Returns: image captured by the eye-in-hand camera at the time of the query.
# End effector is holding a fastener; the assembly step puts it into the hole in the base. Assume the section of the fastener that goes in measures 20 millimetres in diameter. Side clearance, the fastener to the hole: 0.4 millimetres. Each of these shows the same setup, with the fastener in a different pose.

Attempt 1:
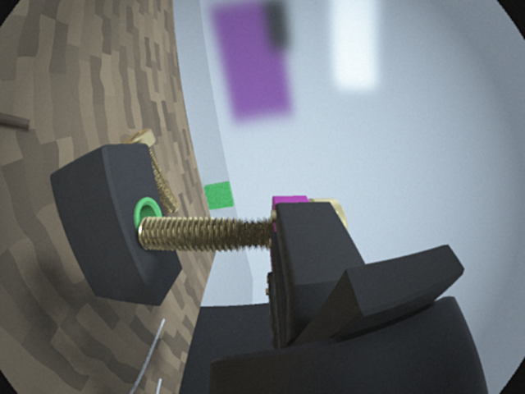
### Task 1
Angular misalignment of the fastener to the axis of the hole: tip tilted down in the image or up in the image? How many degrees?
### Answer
up, 7°

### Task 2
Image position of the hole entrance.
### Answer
(151, 220)

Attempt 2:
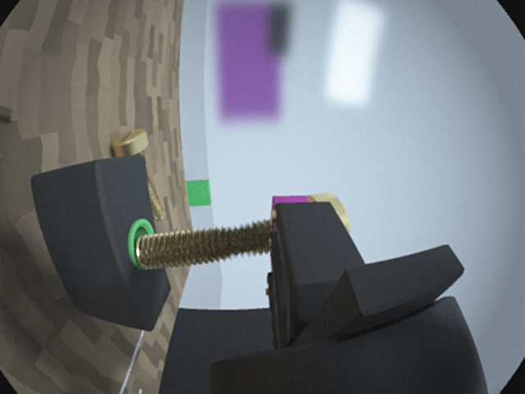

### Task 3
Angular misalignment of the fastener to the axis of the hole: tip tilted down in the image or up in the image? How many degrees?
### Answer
down, 7°

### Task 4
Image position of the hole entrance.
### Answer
(144, 244)

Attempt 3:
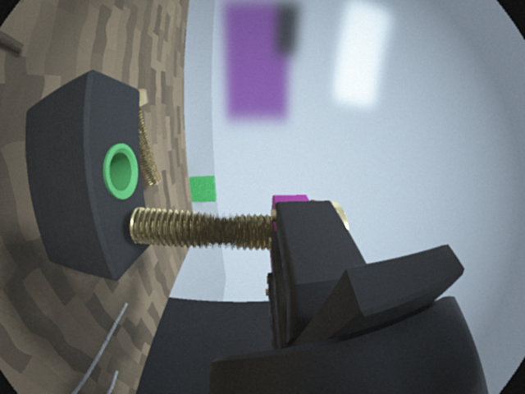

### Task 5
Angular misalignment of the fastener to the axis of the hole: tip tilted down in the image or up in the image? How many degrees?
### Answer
up, 4°

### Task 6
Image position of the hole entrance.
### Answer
(123, 171)
